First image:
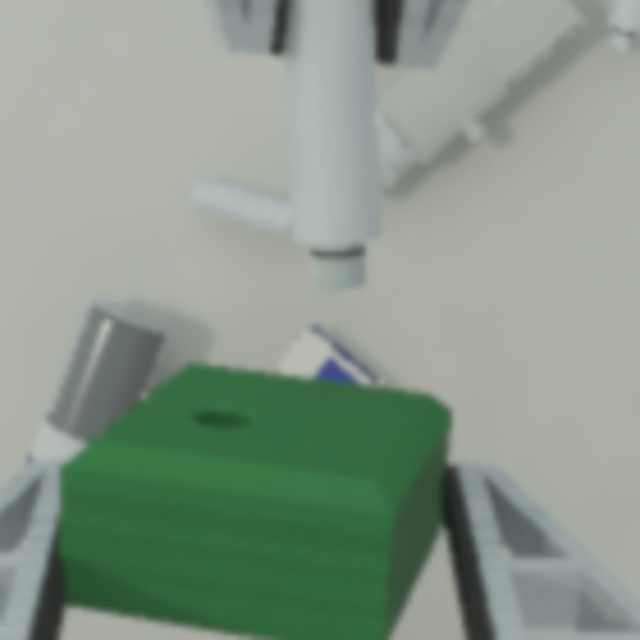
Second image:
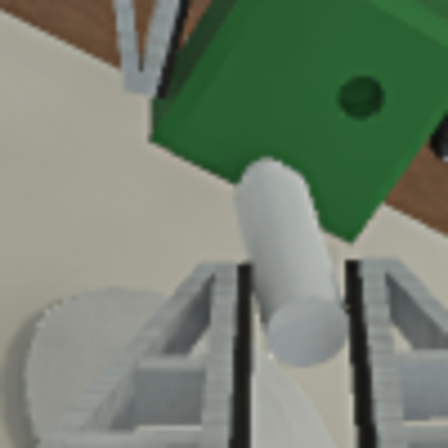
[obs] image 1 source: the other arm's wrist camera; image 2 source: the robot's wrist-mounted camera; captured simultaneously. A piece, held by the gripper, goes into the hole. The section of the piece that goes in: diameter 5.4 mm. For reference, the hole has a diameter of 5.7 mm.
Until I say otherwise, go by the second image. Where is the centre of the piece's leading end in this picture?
[265, 178]
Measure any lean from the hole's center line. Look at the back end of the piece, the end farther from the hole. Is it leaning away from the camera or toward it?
Away
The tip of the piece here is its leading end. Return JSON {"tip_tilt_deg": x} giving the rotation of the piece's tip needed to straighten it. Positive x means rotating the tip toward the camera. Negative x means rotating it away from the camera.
{"tip_tilt_deg": -4}
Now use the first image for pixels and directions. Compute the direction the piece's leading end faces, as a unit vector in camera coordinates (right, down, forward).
[0.05, 0.95, 0.31]
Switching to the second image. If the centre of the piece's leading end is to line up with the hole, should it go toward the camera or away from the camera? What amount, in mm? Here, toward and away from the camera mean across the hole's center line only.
2.7 mm toward
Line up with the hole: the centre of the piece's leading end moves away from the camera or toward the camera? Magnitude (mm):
2.7 mm toward
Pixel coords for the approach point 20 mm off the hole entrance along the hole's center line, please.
[378, 172]
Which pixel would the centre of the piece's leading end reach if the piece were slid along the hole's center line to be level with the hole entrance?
[261, 134]
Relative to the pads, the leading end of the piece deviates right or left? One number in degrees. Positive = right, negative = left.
-8
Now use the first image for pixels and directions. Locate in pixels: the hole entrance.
[223, 417]
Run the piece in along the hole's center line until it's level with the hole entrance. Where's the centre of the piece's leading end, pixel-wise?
[332, 399]
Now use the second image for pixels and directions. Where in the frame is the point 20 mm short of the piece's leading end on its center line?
[290, 270]
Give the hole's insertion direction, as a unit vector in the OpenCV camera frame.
[-0.07, -0.51, 0.86]
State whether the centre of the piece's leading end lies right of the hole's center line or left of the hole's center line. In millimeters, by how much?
13.0 mm left
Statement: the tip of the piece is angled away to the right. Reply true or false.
false
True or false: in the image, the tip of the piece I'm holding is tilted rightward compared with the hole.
False
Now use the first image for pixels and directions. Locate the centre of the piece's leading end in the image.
[339, 284]
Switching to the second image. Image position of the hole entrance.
[361, 98]
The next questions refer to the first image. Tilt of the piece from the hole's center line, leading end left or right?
Right
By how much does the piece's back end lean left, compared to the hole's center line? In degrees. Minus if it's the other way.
6
